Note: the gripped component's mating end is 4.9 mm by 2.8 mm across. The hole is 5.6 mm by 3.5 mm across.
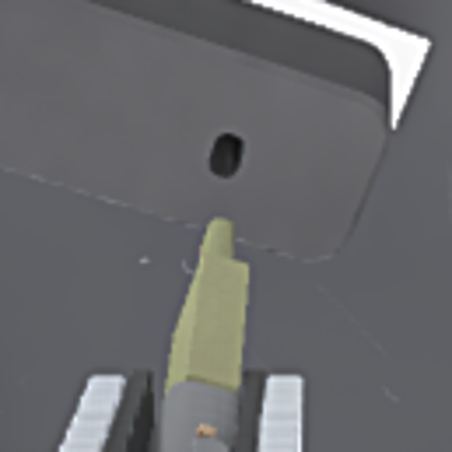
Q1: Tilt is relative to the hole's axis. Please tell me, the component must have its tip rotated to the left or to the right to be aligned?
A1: To the right.
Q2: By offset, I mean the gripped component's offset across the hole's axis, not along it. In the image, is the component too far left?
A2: No
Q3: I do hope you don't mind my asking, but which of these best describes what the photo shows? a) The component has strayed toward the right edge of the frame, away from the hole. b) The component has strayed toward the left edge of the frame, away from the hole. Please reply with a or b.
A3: a
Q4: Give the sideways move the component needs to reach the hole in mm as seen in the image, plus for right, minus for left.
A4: -0.7 mm
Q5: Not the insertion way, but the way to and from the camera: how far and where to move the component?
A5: 3.9 mm closer to the camera
